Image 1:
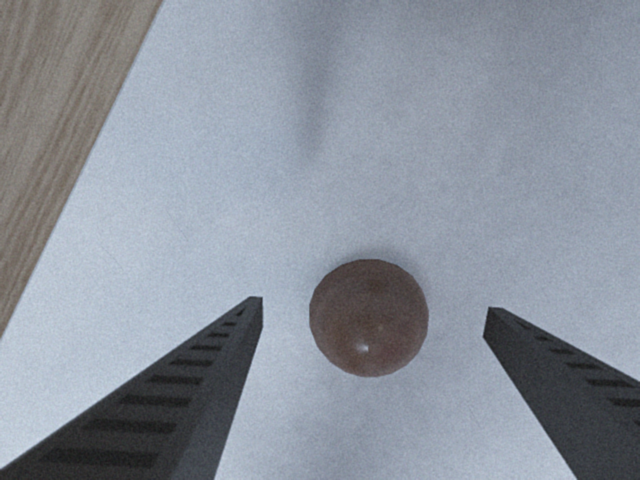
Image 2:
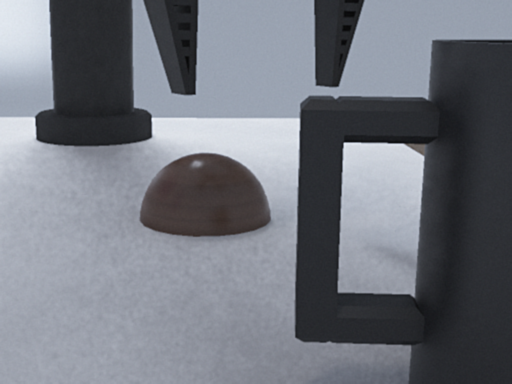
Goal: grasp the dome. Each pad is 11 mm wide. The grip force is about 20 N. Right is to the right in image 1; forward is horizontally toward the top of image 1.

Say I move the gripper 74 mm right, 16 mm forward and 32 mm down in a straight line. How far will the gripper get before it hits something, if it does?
All the way
